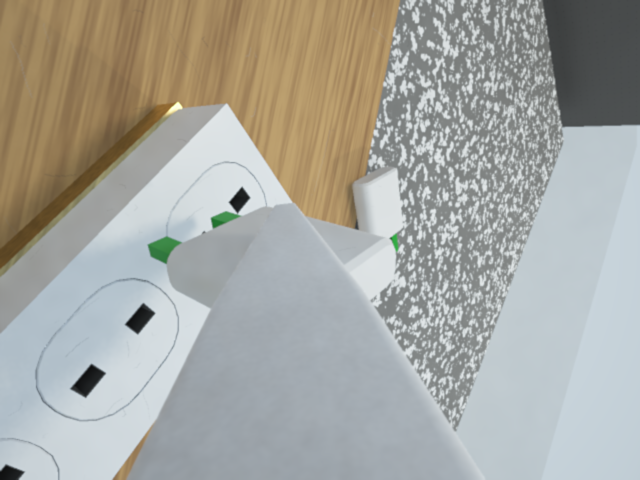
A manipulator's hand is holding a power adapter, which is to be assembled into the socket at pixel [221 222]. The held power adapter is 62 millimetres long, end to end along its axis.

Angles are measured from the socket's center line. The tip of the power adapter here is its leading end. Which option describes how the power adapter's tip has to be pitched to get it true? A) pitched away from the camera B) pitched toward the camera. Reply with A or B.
A
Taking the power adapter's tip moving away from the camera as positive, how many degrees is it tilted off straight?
-4°
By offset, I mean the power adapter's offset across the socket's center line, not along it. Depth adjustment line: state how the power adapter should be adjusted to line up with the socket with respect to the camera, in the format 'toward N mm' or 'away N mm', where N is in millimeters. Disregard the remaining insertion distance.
away 18.3 mm
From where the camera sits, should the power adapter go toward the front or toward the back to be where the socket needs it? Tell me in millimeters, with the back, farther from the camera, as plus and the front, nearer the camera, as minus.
+18.3 mm
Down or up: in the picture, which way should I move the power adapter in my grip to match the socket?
up
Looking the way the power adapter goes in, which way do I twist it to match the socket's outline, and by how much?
Counterclockwise, 26°
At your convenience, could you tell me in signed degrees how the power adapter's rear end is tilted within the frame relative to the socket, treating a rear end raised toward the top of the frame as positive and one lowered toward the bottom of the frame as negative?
-5°
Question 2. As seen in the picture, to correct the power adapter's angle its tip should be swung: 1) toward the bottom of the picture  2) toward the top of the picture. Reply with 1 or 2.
1
